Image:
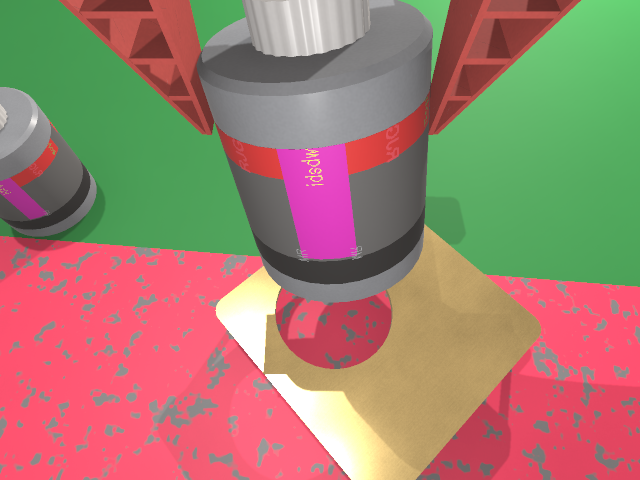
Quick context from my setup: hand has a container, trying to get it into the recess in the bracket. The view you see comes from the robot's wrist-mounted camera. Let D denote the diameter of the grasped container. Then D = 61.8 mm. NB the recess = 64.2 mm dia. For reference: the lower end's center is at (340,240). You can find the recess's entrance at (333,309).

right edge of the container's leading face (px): (417,238)
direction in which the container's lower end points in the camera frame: [0.14, 0.71, 0.69]
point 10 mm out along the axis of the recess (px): (334,302)
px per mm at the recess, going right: 1.8
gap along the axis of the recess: 78.8 mm
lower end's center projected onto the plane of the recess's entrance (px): (334,309)
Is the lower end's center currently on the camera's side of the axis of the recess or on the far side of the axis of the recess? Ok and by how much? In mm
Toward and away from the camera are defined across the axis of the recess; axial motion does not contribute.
far side, 0.1 mm
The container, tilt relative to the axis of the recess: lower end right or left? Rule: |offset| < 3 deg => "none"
right
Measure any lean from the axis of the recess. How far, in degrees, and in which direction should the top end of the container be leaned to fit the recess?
9.5° to the right
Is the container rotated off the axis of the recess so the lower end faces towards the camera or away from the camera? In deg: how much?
towards, 16.3 deg
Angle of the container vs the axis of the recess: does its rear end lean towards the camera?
no
